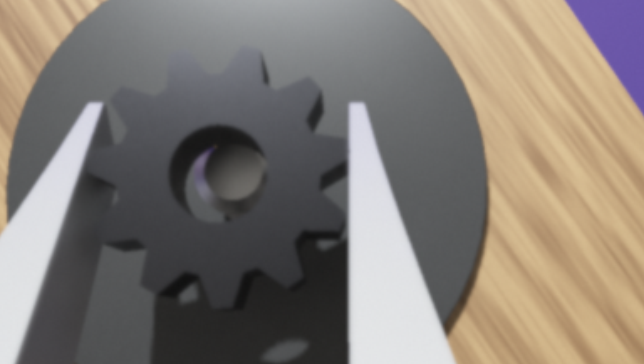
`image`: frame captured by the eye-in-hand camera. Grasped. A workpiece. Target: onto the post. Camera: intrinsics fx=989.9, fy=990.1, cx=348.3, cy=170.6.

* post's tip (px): [233, 170]
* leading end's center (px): [230, 188]
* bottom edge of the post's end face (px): [232, 199]
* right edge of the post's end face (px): [262, 170]
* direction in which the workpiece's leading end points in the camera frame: [0.00, 0.16, 0.99]
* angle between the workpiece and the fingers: 51 degrees
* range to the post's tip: 15.8 cm
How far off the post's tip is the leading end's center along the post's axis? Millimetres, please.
Hard to tell from nearly end-on: probably 0 to 16 mm. A side view would help.
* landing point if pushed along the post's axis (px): [232, 190]
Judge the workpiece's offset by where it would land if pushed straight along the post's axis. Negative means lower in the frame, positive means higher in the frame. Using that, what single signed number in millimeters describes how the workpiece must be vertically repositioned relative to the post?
+3.1 mm
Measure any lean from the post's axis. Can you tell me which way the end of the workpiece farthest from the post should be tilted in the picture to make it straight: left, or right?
Left
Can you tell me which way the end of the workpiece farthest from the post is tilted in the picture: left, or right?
Right
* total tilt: 3 degrees
